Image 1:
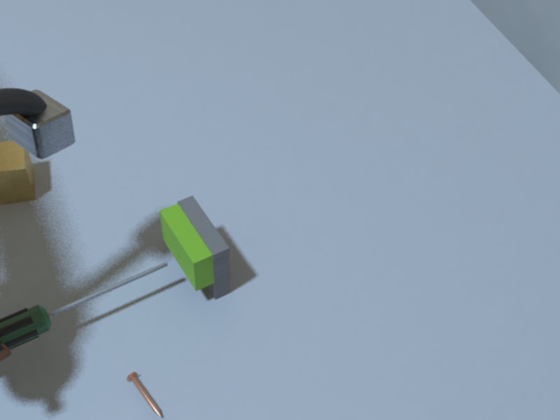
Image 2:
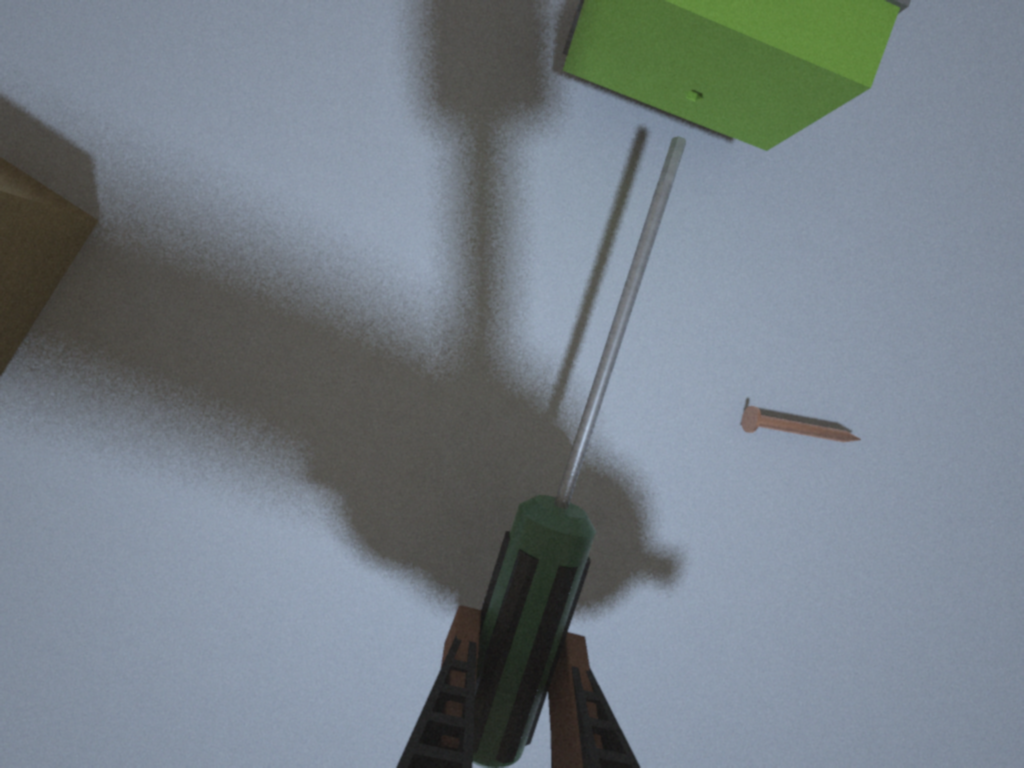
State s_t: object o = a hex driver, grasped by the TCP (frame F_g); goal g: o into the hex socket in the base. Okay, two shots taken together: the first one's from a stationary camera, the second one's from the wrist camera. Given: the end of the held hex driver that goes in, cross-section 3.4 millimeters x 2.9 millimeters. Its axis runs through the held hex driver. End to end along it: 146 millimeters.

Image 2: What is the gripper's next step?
It's lined up and straight, so push it straight in.
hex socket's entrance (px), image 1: x=179, y=258
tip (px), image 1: x=166, y=263
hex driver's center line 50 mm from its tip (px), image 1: x=98, y=293
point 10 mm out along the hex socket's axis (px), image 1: x=166, y=264
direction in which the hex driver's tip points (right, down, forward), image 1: [0.85, -0.37, 0.37]
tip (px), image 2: x=679, y=139
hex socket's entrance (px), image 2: x=694, y=95
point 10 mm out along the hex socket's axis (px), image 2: x=678, y=142
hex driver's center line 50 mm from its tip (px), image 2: x=607, y=361
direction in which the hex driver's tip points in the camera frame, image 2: [0.30, -0.95, -0.08]
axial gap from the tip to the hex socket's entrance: 9 mm
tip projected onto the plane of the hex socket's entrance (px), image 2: x=694, y=95
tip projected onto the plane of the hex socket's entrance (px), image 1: x=179, y=258
